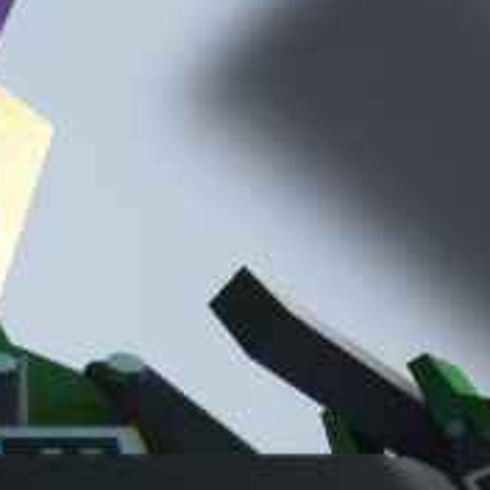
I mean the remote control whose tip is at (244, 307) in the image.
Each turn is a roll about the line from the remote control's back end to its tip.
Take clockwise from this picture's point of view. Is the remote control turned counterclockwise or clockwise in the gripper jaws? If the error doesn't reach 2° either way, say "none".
Counterclockwise
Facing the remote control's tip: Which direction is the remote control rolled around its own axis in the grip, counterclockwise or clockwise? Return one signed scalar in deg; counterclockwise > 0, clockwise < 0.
+20
